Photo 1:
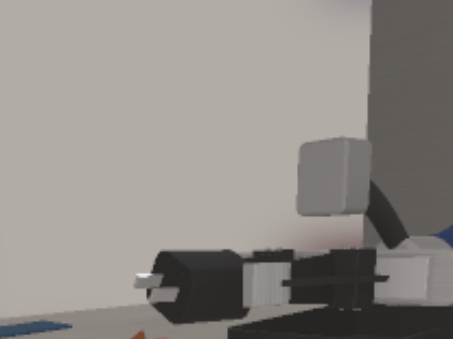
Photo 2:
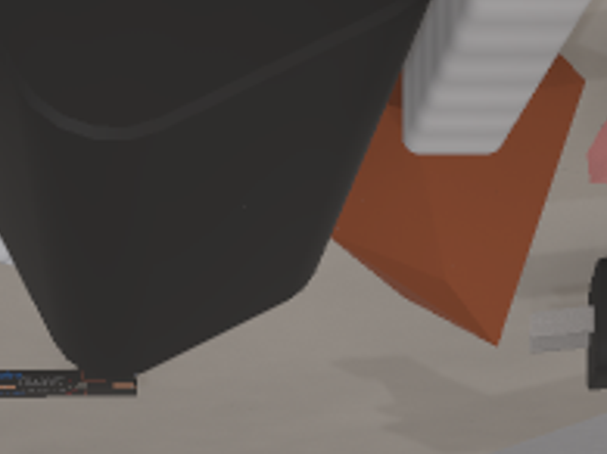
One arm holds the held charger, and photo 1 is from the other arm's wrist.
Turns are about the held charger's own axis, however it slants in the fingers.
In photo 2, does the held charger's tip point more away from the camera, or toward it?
Away
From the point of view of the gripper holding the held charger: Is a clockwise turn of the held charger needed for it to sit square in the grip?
Yes
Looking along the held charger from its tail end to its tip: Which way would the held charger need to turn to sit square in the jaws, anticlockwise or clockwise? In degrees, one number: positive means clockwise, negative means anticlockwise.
+27
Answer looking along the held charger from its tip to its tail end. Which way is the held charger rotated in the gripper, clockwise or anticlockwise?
Clockwise
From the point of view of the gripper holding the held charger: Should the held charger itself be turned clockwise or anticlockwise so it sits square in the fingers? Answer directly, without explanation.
Clockwise
